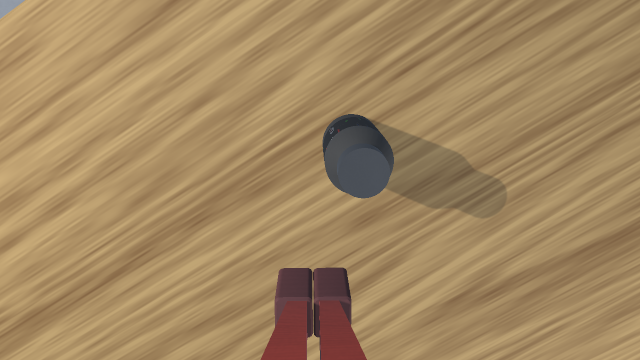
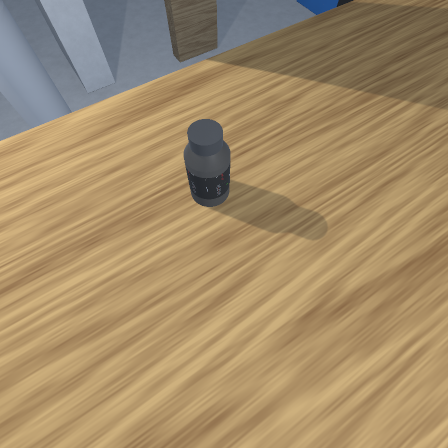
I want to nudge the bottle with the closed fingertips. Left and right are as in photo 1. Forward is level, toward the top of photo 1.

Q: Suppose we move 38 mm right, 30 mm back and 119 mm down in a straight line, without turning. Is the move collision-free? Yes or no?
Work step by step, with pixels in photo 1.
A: Path of the gripper's tip: (312, 285) to (380, 224)
Height above the table: 202 mm to 82 mm
Nothing is in the way.
Answer: Yes
